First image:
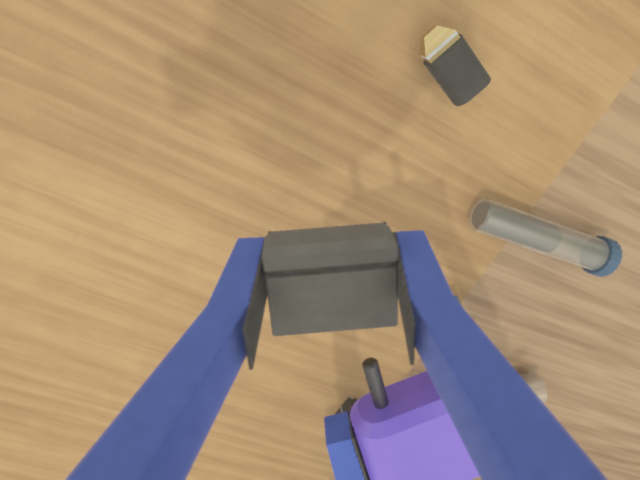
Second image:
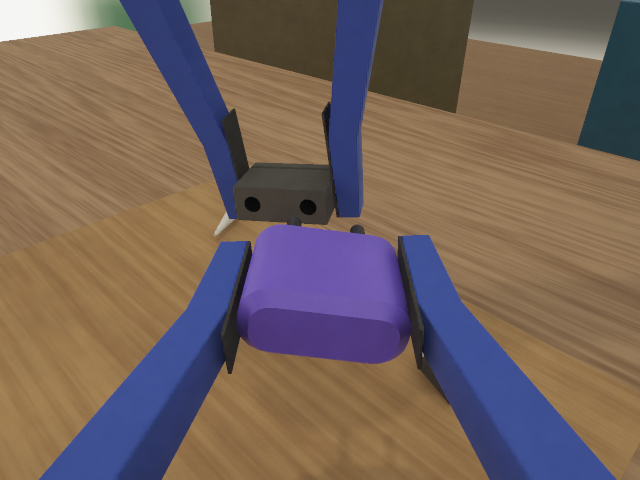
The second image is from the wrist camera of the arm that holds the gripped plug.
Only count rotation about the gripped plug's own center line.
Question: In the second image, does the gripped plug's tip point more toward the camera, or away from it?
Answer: away
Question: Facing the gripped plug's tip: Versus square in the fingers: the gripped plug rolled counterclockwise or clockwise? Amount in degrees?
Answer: 10° counterclockwise
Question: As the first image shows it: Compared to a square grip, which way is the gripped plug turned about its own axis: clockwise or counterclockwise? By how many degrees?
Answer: 10° counterclockwise
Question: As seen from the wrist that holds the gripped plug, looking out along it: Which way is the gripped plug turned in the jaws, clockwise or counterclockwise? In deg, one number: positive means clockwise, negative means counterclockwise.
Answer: 10
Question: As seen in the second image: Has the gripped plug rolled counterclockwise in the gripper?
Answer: no
